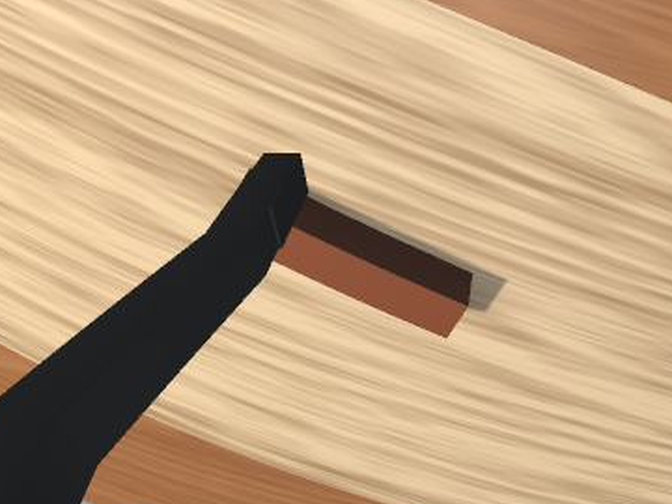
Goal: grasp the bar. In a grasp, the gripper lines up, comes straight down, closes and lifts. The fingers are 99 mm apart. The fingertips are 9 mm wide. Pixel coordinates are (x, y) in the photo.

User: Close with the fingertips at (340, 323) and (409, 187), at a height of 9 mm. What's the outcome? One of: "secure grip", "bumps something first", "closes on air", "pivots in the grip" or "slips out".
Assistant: secure grip
